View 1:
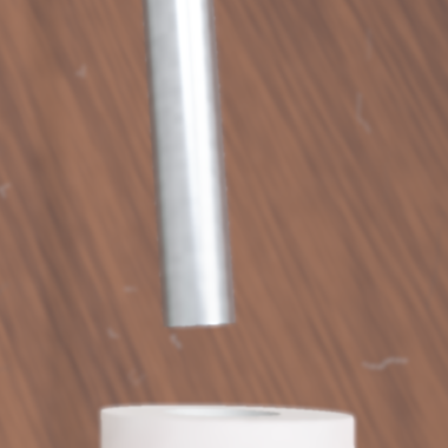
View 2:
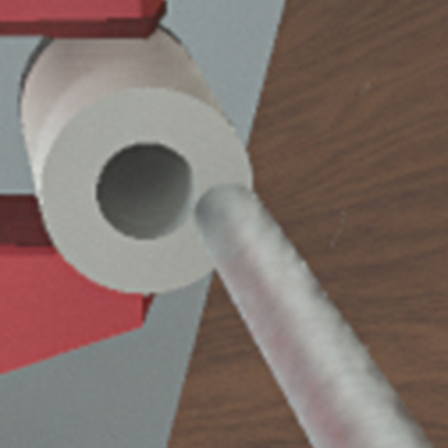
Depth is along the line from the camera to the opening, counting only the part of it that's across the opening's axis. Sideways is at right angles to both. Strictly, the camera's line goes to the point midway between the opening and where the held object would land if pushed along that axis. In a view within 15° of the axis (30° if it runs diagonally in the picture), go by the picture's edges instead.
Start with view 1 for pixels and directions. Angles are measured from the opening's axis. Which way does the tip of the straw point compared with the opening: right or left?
Right
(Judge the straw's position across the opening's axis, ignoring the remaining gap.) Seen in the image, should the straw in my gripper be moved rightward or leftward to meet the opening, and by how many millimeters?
Rightward, 1.5 mm
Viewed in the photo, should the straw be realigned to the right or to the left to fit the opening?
Right
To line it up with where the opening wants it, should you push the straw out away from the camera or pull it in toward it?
Pull in
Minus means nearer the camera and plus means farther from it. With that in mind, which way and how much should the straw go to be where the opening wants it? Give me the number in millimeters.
-5.6 mm
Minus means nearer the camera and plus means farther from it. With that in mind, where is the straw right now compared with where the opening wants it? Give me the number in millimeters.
+5.6 mm
